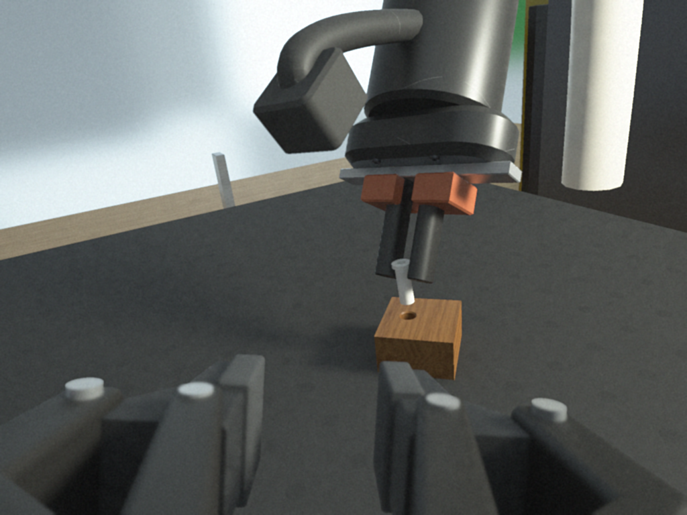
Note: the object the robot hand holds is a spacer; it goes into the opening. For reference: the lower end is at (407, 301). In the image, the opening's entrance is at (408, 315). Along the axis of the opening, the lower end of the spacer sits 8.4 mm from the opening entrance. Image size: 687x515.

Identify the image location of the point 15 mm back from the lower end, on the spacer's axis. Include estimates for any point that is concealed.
(403, 275)

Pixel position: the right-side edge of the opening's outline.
(415, 315)

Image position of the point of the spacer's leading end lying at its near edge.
(407, 304)

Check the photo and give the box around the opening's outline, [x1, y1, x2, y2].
[400, 311, 415, 319]

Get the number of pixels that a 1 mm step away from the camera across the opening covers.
1.0

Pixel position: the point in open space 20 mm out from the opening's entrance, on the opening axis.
(405, 281)

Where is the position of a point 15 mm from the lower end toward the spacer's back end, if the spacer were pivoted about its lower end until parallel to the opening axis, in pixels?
(405, 275)

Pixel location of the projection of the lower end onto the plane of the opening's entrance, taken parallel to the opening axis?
(408, 315)

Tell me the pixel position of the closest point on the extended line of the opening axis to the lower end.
(407, 301)

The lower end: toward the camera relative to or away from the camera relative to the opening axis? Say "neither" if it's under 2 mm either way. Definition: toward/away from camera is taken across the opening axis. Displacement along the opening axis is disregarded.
neither

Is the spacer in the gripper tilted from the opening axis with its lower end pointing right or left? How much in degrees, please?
4.4 degrees right

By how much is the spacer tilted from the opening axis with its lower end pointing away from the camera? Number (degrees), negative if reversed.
-2.7
